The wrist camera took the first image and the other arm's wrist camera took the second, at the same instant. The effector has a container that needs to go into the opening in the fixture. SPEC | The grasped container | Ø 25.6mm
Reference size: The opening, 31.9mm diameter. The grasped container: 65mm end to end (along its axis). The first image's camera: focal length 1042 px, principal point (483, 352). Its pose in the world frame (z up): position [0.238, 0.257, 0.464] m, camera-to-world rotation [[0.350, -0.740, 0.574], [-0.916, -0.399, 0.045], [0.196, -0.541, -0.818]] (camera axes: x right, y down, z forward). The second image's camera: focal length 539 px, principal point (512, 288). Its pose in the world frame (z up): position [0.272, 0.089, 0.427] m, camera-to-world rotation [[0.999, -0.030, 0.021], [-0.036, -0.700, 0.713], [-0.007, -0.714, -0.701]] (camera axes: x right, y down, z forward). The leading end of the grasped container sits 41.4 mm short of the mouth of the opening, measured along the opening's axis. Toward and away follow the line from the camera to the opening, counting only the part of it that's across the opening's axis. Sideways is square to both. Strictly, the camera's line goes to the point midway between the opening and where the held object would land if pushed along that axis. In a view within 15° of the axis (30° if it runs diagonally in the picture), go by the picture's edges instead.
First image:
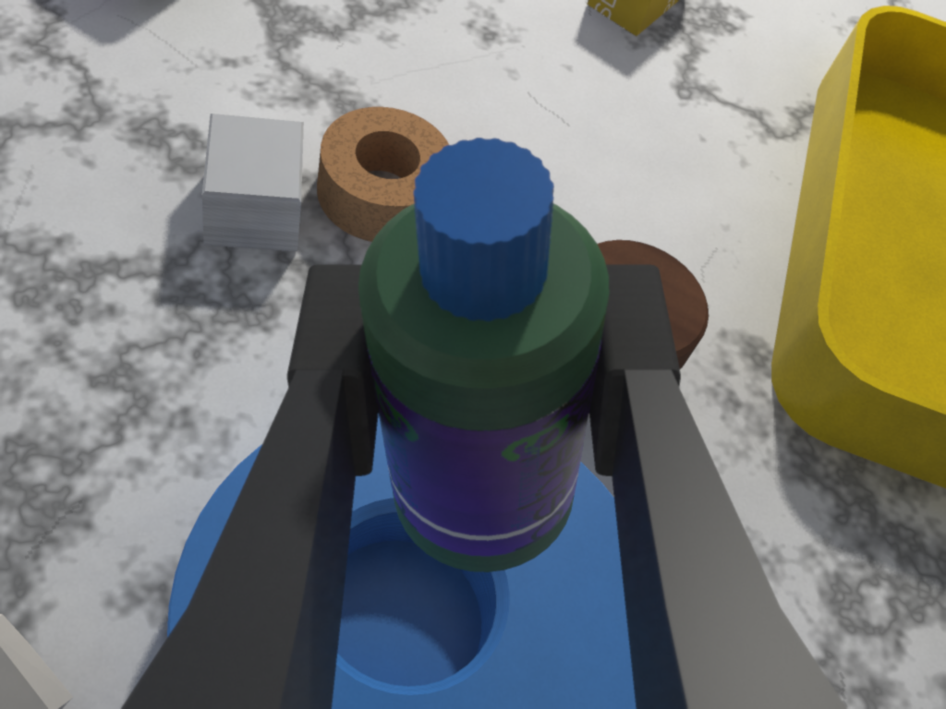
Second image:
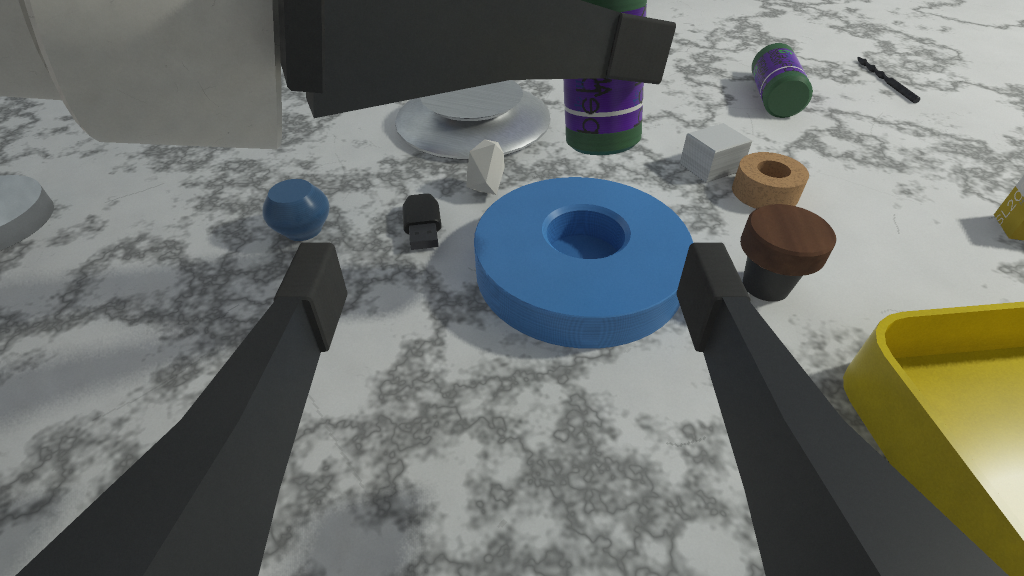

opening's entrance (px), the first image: (409, 590)
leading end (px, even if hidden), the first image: (483, 491)
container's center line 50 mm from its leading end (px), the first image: (483, 285)
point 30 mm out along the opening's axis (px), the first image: (436, 520)
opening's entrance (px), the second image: (586, 229)
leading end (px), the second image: (603, 143)
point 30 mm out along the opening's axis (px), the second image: (593, 165)
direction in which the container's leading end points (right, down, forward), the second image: [0.10, 0.82, 0.56]
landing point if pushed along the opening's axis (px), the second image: (591, 237)
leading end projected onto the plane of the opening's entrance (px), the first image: (437, 593)

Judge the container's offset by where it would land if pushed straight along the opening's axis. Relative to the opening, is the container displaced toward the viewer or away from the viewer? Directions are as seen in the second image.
Toward the viewer

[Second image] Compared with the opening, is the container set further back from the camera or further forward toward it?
Further forward

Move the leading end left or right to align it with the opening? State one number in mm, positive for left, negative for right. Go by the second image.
3

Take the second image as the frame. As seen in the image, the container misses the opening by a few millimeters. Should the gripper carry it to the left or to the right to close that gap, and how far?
To the left, 3 mm

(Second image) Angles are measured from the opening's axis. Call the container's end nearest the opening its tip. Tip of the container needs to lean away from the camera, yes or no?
Yes

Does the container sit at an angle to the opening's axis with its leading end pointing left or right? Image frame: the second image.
right

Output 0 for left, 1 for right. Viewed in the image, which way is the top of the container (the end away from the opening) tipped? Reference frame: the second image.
0

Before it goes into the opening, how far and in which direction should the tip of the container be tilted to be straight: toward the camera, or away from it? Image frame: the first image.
5° toward the camera
